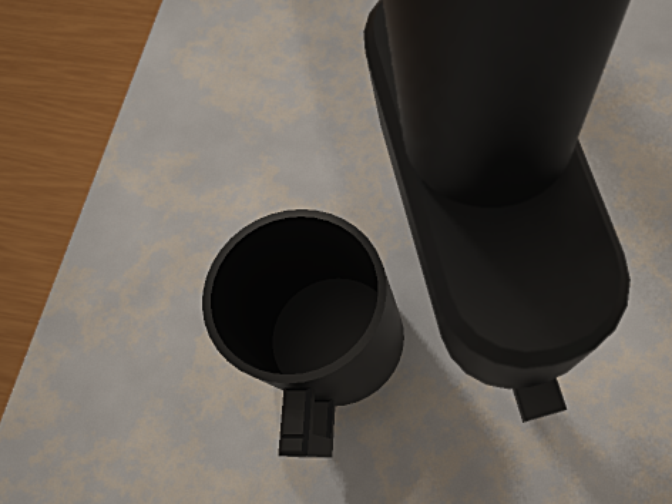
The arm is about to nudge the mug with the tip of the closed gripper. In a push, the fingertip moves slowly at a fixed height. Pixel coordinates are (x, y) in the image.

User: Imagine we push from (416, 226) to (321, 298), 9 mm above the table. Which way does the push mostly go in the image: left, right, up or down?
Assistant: left

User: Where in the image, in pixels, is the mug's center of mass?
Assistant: (321, 334)

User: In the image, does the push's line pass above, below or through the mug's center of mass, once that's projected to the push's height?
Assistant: Above it

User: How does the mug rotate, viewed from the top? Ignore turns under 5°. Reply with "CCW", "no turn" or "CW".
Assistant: CCW
